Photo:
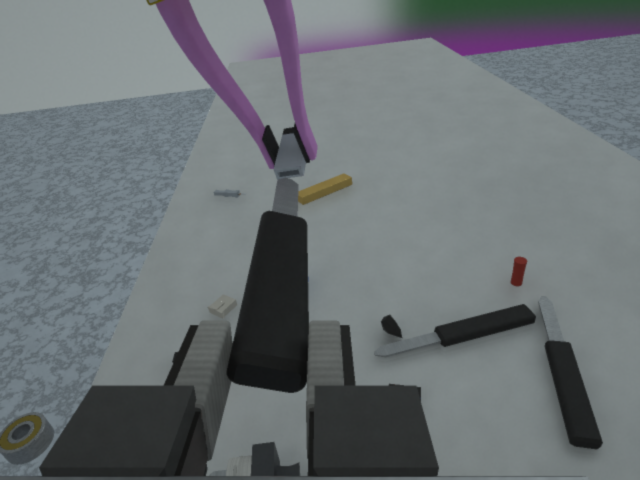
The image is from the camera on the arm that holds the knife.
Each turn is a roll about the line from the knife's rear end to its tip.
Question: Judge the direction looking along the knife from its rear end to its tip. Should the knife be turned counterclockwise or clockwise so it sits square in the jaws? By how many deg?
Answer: counterclockwise, 14°
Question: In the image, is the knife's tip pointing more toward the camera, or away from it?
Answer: away
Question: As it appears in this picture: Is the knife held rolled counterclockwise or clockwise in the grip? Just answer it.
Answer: clockwise
